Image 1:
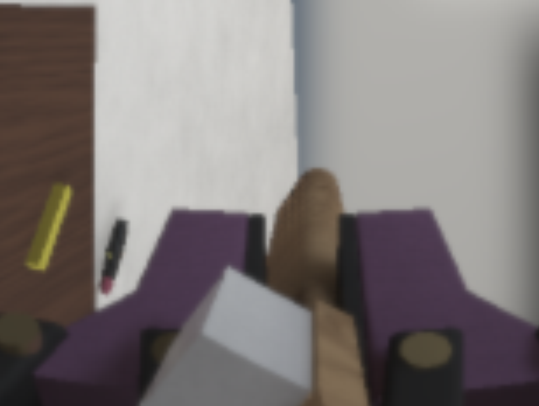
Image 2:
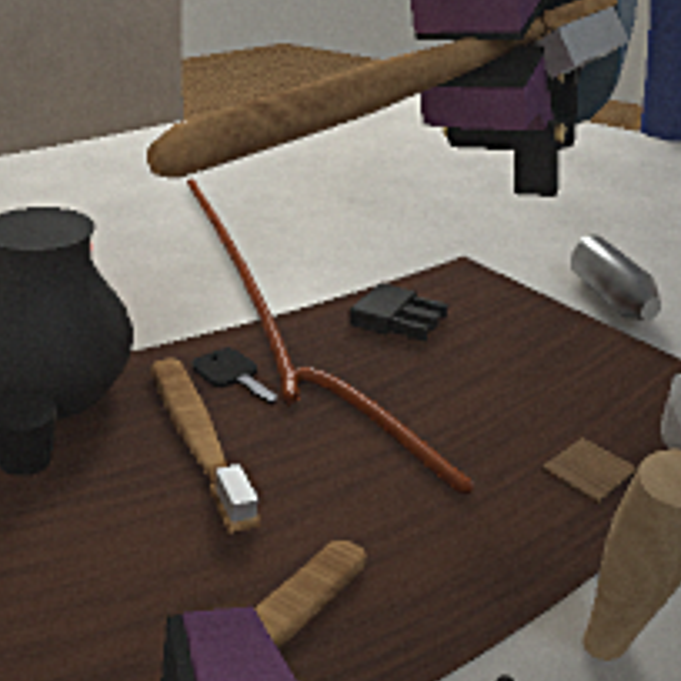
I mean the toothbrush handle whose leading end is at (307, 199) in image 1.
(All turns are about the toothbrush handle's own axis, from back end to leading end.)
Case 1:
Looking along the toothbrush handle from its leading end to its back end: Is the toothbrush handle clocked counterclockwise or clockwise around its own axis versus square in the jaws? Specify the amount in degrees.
32° counterclockwise

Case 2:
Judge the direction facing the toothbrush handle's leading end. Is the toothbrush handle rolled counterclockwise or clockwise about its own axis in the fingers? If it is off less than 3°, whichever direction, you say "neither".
Counterclockwise
